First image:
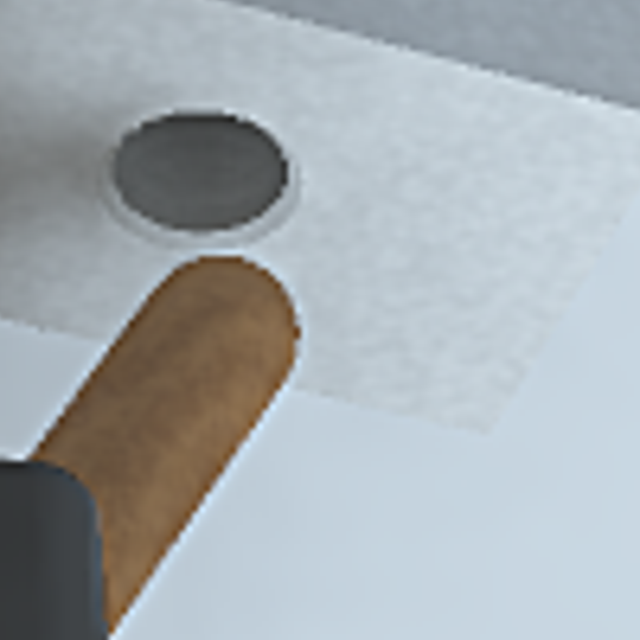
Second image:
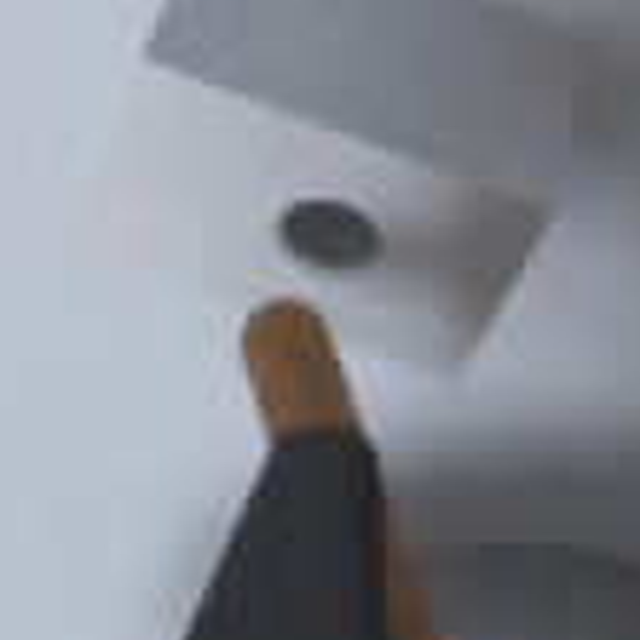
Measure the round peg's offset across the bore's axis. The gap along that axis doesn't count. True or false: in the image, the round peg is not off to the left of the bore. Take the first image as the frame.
True

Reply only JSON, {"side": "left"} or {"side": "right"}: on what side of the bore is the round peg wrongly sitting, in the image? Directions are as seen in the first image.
{"side": "right"}

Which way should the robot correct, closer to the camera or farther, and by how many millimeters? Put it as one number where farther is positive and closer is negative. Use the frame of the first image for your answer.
+1.1 mm

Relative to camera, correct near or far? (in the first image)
Far

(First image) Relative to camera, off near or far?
Near

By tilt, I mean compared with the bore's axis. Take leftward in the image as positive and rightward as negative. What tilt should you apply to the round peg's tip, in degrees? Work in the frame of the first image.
27°
